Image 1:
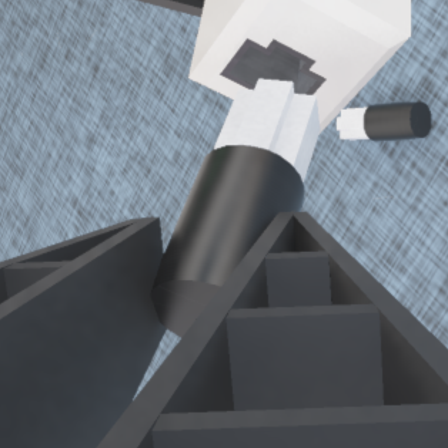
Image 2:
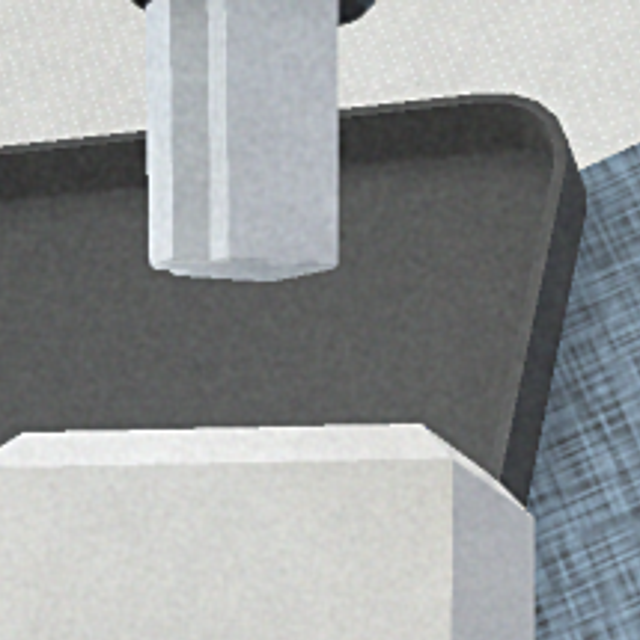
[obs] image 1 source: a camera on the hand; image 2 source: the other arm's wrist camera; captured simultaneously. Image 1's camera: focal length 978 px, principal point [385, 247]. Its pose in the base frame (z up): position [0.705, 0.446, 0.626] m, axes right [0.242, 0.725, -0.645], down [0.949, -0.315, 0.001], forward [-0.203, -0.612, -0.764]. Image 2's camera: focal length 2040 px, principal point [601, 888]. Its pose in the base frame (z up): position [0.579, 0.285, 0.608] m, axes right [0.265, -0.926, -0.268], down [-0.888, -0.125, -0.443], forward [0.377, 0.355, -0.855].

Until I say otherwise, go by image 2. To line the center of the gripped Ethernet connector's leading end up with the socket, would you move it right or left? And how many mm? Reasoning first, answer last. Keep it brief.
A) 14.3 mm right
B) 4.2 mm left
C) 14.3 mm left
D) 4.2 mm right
Tip at [251, 272], socket at [323, 449]
Gap along the axis ≈ 10.7 mm
Pushed straight in, it lands at [252, 451]
Its miss has a component of 70.8 px left
Scale that way ≈ 16.88 px/mm
Offset = 70.8 / 16.88 = 4.2 mm
=> D
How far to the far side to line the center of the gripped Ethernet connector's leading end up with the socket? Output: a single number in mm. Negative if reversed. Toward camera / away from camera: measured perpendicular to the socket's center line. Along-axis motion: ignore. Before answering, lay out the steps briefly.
Image 2: tip at [251, 272], socket at [323, 449]
Image 1: tip at [280, 108], socket at [273, 76]
Let g be the gap along the axis, d the offset away from image 2's camera, and s the offset to the right in image 2
s ≈ -4.2 mm
In image 2 it looks 10.3 mm out along the axis: 0.99 g - 0.16 d = 10.3
In image 1 it looks 1.7 mm across the axis (right is positive): 0.99 d - 0.11 s = 1.7
Solving: g = 10.6 mm, d = 1.3 mm
=> -1.3
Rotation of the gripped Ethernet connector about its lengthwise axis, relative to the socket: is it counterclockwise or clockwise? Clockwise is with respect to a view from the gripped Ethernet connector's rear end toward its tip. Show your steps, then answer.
Across its tip, its midline runs from [179, 267] to [321, 277]
Matched to the socket, that would run from [181, 271] to [322, 273]
So it's rolled about 37° counterclockwise
=> Counterclockwise
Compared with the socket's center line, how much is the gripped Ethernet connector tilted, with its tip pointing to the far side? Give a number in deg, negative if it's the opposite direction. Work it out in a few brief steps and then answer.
Tip at [251, 272]
10 mm back along its center line: [250, 96]
If it were straight, that would be at [251, 103]
The difference has a component of 8.8 px to the near side
At about 5.66 px/mm, that's 8.8 / 5.66 = 1.6 mm
Its rear end leans asin(1.6 / 10) = 9° that way, so its tip points to the far side
=> 9
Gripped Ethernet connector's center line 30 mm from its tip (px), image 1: [223, 262]
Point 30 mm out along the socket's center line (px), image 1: [252, 225]
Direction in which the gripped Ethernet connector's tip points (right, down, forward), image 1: [0.17, -0.75, 0.64]
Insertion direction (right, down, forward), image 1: [0.03, -0.79, 0.61]
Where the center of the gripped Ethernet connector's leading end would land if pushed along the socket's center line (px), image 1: [286, 59]
